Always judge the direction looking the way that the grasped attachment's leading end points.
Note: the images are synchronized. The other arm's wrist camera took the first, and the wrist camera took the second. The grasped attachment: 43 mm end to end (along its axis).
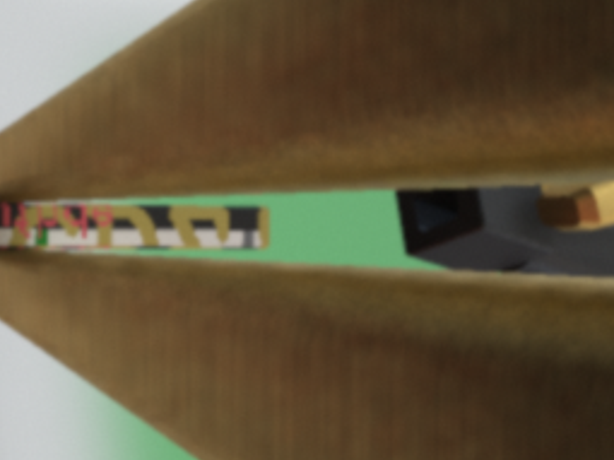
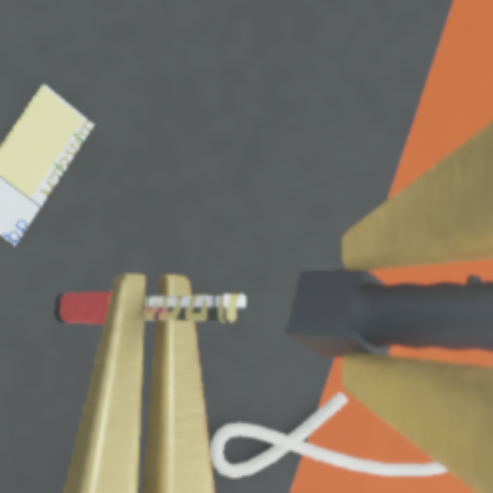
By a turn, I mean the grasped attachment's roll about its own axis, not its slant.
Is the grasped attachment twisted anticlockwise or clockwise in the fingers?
Clockwise
